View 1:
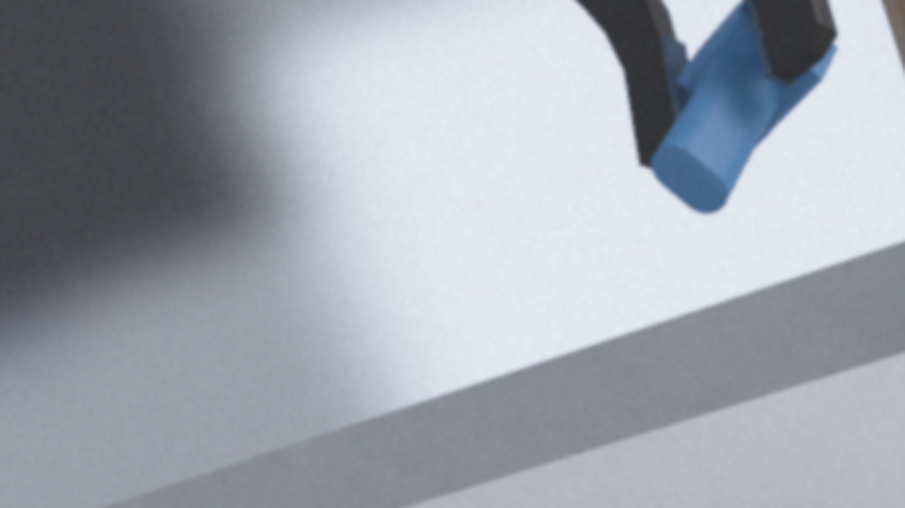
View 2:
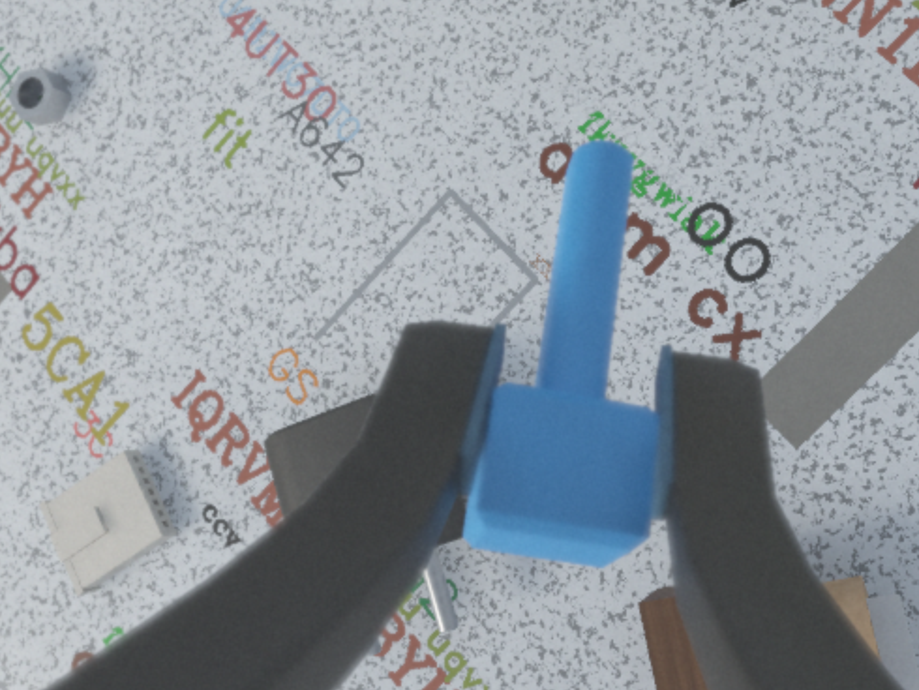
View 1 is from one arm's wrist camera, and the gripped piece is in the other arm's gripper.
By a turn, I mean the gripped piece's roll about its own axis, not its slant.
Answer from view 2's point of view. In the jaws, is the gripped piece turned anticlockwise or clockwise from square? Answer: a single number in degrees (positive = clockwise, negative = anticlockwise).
7.9
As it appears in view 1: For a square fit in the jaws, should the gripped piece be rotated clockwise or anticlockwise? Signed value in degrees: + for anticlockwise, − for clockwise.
-7.9
